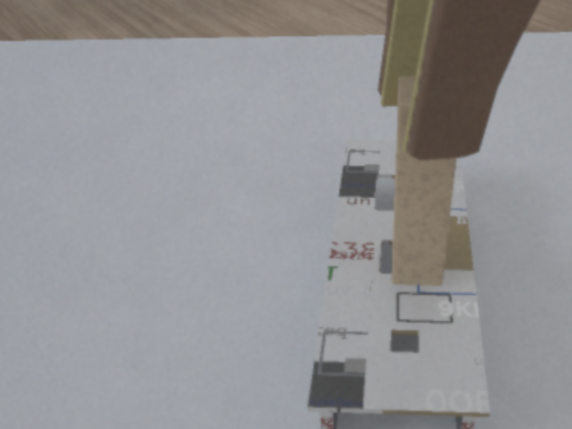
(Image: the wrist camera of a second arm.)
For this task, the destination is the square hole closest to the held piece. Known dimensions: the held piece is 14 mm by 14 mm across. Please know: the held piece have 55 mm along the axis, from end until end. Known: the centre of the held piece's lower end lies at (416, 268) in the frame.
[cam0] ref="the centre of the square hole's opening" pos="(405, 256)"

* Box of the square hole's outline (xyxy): [379, 239, 431, 274]
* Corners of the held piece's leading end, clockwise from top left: (392, 251), (440, 252), (442, 286), (391, 285)
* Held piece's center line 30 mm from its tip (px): (422, 181)
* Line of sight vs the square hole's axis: 48 degrees
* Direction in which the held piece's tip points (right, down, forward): [-0.03, 0.76, 0.66]
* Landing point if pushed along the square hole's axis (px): (416, 269)
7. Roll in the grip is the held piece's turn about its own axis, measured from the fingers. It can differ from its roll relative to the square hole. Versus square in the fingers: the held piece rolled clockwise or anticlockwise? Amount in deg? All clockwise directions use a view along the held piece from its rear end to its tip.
Clockwise, 18 degrees
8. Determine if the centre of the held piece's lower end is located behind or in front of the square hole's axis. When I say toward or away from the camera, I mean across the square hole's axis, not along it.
In front
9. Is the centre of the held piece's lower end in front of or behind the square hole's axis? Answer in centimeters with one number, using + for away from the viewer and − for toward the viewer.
-0.49
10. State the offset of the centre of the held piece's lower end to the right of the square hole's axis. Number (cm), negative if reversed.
0.34
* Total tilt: 0 degrees
